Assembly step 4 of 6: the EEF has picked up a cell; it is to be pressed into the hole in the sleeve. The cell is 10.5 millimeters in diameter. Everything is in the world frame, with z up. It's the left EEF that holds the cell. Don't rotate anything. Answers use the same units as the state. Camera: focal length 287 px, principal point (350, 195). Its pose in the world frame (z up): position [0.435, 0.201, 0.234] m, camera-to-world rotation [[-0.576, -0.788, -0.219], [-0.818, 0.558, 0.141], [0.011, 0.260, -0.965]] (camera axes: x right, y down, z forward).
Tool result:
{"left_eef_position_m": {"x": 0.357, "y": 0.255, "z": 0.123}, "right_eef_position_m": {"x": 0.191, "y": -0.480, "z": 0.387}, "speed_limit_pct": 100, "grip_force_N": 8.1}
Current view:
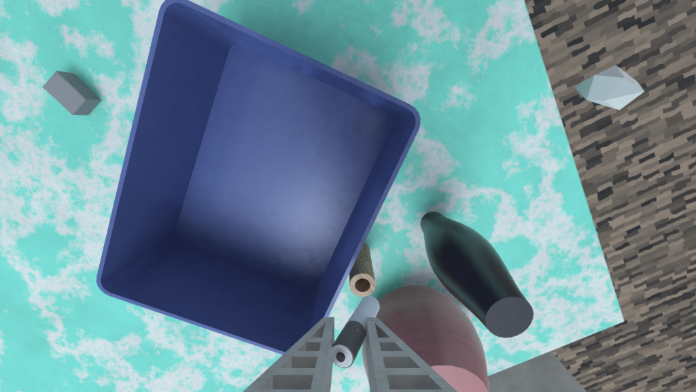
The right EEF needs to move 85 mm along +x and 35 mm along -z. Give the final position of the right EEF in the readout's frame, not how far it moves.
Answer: {"x": 0.276, "y": -0.480, "z": 0.352}
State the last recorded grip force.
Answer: 8.1 N
